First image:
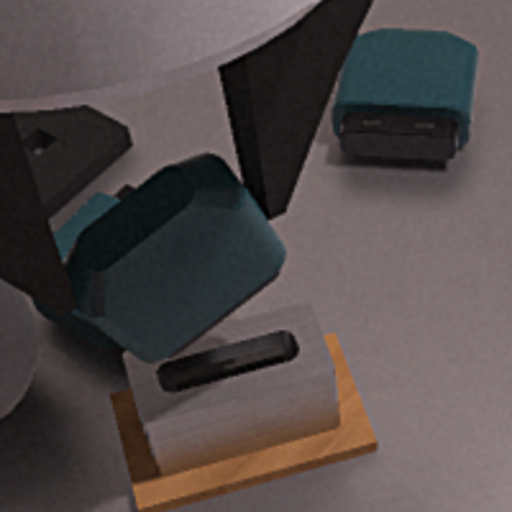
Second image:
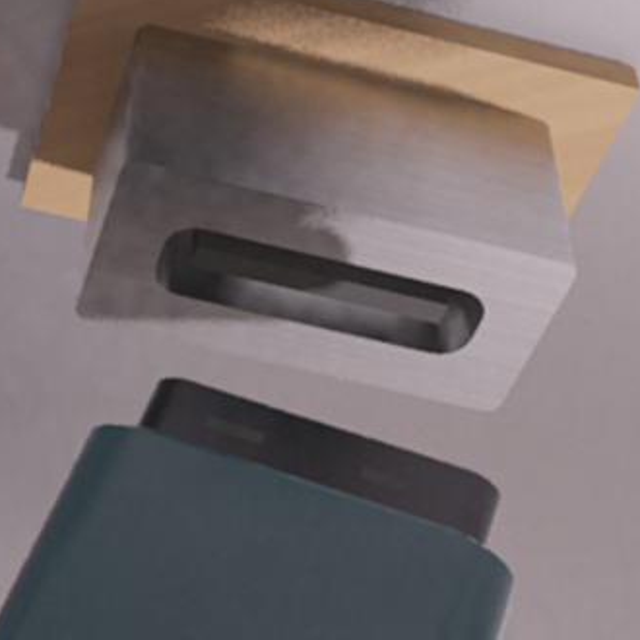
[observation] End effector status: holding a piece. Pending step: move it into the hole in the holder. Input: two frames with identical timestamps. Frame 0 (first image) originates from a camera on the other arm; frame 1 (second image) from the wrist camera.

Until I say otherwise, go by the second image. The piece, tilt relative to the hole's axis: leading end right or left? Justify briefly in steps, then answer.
Leading end at (323, 447)
10 mm back along its center line: (277, 562)
If it were straight, that would be at (325, 557)
The difference has a component of 48.6 px left
At about 14.4 px/mm, that's 48.6 / 14.4 = 3.4 mm
Its back end leans asin(3.4 / 10) = 20° that way, so its leading end points right
Answer: right
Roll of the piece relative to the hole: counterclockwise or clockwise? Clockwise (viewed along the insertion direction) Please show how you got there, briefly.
Across its leading end, its midline runs from (157, 393) to (500, 504)
Matched to the hole, that would run from (160, 370) to (488, 526)
So it's rolled about 15° counterclockwise
Answer: counterclockwise
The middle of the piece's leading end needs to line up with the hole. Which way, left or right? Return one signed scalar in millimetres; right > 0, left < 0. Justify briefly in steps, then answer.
Leading end at (323, 447), hole at (319, 292)
Gap along the axis ≈ 16.4 mm
Pushed straight in, it lands at (320, 292)
Its miss has a component of 0.1 px right
Scale that way ≈ 12.45 px/mm
Offset = 0.1 / 12.45 = 0.0 mm
Answer: 0.0
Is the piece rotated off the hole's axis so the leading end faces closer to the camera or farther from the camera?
closer
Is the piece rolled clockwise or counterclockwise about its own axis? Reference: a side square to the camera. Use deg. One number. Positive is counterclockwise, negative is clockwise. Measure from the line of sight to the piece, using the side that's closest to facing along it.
10
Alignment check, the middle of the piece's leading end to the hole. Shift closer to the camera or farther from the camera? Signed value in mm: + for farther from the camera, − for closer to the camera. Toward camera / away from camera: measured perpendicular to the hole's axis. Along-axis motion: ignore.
0.0
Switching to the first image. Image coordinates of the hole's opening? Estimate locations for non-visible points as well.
(228, 361)
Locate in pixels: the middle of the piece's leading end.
(215, 303)
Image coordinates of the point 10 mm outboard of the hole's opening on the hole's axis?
(220, 327)
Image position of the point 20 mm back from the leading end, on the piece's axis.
(172, 258)
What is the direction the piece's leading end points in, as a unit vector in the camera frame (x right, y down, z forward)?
[0.24, 0.20, 0.95]
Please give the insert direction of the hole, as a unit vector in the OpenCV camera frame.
[0.06, 0.51, 0.86]
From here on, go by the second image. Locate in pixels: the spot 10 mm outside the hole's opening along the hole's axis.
(321, 383)
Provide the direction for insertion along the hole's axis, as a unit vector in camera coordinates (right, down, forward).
[0.07, -0.64, 0.76]
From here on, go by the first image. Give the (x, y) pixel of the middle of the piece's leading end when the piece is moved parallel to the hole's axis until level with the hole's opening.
(228, 361)
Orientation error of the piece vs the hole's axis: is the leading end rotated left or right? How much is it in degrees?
15° right
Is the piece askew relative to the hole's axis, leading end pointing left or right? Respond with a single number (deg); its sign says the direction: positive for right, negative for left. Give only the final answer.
15
